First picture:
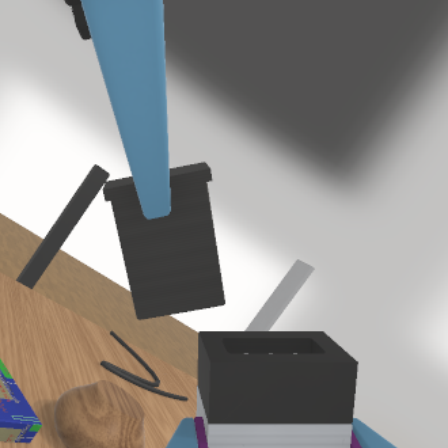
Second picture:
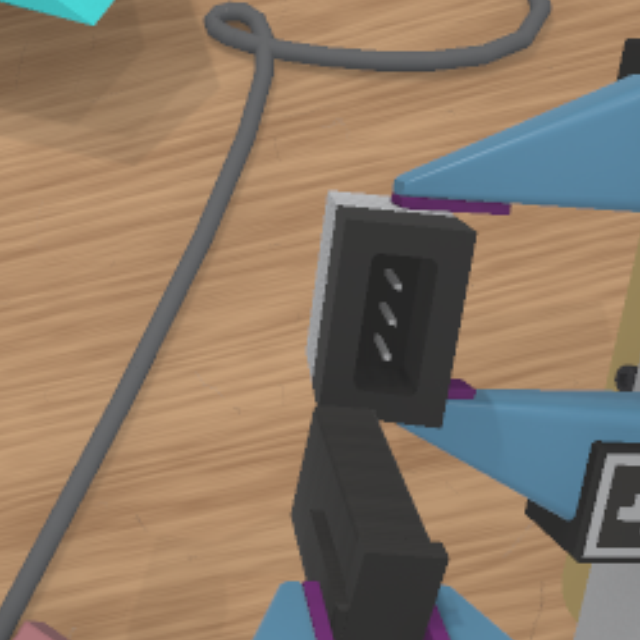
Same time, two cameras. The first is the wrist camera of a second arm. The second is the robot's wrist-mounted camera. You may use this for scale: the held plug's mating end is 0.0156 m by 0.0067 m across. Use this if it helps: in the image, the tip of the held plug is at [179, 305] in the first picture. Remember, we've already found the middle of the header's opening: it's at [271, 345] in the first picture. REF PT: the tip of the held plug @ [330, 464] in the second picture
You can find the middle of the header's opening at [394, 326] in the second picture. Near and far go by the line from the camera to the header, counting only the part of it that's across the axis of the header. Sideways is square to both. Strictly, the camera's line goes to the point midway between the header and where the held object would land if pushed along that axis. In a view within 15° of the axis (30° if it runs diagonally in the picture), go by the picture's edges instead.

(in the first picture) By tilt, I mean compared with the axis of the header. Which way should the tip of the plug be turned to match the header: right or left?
Left
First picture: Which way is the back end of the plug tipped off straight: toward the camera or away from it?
The back end is tipped toward the camera.
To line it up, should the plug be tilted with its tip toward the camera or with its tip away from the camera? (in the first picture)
Tilt it 10° with its tip toward the camera.
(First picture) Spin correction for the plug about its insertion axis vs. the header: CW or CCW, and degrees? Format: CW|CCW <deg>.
CCW 2
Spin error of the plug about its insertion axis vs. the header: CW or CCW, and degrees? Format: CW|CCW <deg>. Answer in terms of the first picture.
CW 2
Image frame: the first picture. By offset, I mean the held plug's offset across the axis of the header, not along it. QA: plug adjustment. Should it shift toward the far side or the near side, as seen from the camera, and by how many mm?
Near side, 2 mm
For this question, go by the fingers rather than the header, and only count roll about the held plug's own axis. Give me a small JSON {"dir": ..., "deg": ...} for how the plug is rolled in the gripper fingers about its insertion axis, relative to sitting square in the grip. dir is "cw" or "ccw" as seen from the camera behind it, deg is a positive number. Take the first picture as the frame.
{"dir": "cw", "deg": 4}
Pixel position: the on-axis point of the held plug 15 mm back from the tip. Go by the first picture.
[165, 225]
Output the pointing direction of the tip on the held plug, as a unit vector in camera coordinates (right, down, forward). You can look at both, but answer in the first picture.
[0.20, 0.93, 0.32]
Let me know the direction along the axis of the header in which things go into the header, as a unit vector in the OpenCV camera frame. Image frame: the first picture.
[0.00, 0.98, 0.19]
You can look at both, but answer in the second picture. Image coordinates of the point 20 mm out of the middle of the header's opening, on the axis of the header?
[428, 387]
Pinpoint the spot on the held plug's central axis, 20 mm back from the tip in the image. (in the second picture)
[374, 598]
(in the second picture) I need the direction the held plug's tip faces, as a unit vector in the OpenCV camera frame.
[0.00, -0.44, 0.90]
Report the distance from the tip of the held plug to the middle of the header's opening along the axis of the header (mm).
5 mm
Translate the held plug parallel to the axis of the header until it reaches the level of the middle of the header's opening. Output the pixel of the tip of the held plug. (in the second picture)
[327, 444]
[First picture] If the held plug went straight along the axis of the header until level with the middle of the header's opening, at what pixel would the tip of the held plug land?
[179, 334]
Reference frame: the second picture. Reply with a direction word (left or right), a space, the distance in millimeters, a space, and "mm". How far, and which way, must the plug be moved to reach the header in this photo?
right 11 mm
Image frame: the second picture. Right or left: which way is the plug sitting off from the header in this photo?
left
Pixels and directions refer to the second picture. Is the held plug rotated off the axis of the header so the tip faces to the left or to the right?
Left
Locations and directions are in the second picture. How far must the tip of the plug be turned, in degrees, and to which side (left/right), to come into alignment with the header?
2 degrees, right
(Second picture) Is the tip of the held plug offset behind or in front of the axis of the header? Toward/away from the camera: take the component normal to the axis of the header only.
Behind
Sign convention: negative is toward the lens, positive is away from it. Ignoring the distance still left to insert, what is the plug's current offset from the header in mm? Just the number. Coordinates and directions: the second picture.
11
